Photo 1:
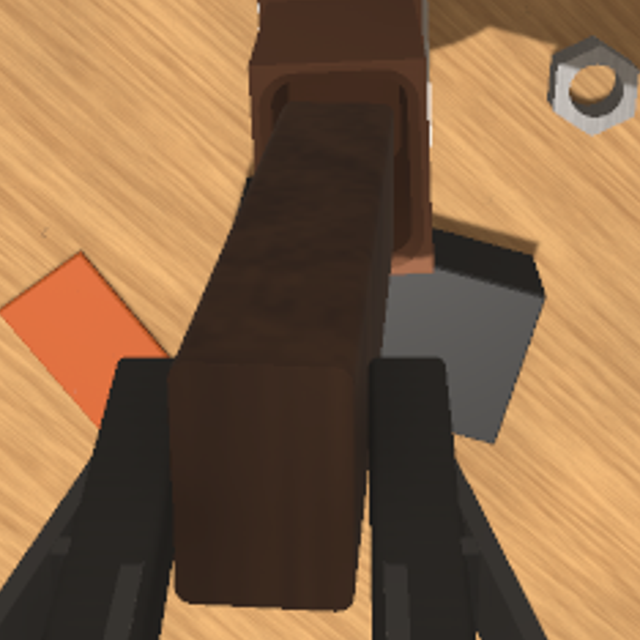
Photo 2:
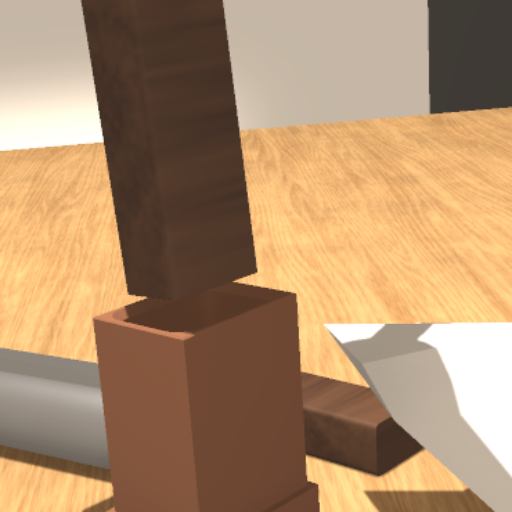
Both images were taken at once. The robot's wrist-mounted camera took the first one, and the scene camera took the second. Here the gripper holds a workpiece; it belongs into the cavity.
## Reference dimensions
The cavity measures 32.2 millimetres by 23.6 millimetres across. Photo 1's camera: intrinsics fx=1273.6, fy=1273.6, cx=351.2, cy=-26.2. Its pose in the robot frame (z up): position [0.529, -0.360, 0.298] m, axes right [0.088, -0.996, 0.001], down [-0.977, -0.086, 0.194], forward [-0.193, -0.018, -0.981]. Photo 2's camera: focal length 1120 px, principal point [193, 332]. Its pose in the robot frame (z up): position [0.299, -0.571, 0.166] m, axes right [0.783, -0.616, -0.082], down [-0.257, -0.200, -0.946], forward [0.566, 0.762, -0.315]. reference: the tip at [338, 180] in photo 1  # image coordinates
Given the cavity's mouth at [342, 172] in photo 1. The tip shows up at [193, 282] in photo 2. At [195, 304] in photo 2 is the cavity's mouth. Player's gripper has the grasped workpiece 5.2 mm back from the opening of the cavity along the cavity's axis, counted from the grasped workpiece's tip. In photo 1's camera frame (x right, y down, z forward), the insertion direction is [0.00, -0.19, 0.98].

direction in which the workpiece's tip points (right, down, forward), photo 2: [0.14, 0.96, 0.26]
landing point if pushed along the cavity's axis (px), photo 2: [195, 303]
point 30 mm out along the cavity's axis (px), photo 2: [185, 181]
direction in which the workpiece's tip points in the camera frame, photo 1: [0.08, -0.20, 0.98]
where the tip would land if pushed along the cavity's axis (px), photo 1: [338, 169]
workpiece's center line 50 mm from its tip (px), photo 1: [304, 316]
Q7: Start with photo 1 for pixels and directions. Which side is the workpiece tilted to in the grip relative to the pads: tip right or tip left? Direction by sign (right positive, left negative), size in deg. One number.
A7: 4
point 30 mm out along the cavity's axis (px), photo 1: [341, 241]
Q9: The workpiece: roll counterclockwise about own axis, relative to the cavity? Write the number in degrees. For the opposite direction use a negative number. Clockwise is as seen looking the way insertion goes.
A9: -3
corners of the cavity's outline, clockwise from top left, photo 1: [269, 85], [407, 79], [413, 256], [279, 261]
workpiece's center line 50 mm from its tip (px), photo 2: [162, 71]
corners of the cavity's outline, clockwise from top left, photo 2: [113, 315], [206, 281], [276, 294], [183, 331]
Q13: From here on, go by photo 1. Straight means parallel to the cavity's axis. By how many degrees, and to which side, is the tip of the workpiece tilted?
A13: 4° to the right
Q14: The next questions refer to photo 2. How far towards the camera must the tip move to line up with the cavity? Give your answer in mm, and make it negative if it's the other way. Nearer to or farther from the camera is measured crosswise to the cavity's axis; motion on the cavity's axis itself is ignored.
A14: 1
